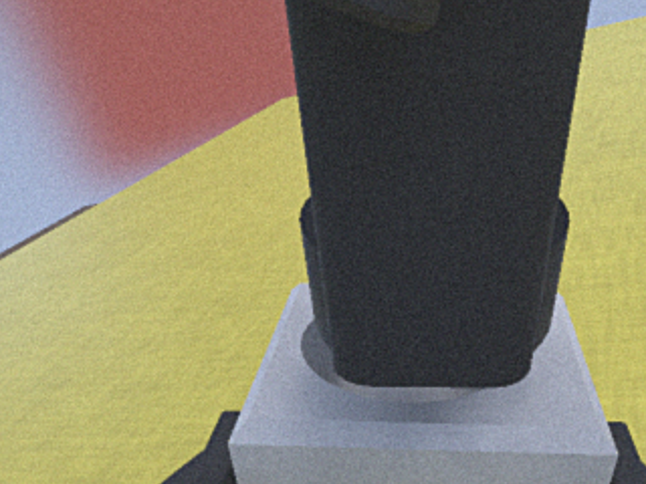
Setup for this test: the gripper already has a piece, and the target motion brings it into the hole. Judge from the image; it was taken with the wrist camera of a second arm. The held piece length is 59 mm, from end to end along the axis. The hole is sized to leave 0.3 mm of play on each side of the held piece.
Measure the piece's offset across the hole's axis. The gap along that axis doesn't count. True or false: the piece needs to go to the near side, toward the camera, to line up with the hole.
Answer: False
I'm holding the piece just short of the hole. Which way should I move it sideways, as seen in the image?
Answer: Left.
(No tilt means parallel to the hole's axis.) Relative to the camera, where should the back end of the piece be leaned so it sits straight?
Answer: Away from the camera
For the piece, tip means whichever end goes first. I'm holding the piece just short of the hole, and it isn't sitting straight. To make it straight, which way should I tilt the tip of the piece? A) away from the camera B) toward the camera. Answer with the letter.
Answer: B
